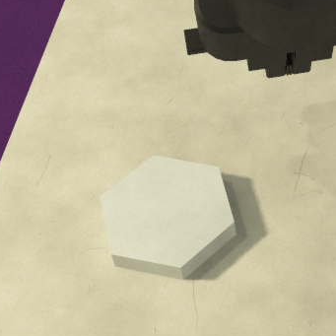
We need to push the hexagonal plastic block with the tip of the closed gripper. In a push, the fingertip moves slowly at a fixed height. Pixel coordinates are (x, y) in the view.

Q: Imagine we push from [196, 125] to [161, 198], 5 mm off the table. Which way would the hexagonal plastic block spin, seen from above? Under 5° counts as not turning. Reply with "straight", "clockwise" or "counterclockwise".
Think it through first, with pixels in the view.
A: In the view, it goes mostly down.
The center of mass is at [168, 215].
The push's line passes left of the center of mass.
Pushing down, left of the center of mass, turns it counterclockwise.
Answer: counterclockwise
